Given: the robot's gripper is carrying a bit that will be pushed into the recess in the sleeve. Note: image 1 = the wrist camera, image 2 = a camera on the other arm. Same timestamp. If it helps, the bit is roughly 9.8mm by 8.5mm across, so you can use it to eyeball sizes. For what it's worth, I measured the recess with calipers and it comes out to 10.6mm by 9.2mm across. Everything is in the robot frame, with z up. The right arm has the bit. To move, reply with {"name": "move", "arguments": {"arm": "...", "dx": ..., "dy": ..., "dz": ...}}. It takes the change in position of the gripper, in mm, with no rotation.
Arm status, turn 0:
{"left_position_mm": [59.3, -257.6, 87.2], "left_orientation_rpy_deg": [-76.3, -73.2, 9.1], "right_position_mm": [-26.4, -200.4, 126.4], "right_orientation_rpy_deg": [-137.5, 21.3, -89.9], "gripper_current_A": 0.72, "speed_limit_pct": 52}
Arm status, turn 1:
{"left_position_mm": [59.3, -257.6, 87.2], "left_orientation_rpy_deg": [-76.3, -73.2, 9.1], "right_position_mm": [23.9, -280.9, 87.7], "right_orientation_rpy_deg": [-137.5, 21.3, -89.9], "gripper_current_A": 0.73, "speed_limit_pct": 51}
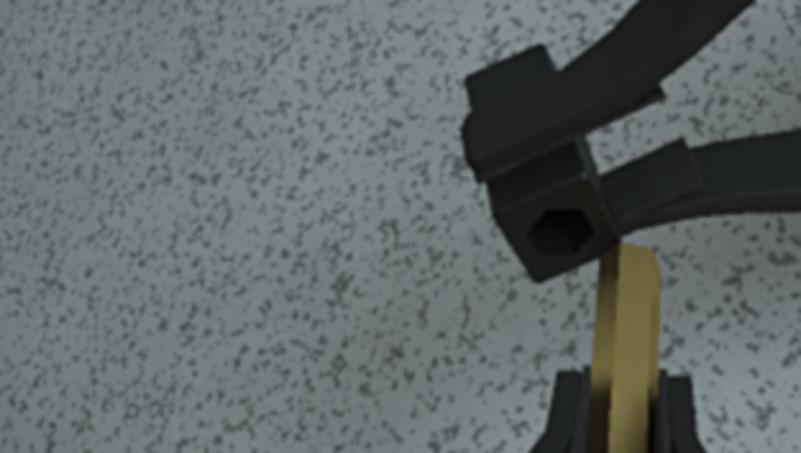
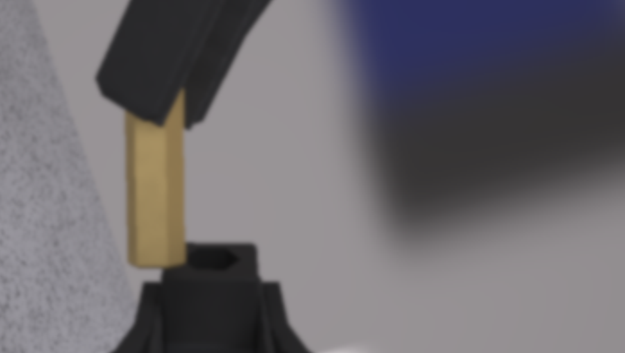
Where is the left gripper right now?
[59.3, -257.6, 87.2]

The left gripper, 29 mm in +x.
{"name": "move", "arguments": {"arm": "left", "dx": 29.0, "dy": 0.0, "dz": 0.0}}

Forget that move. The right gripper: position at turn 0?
[-26.4, -200.4, 126.4]
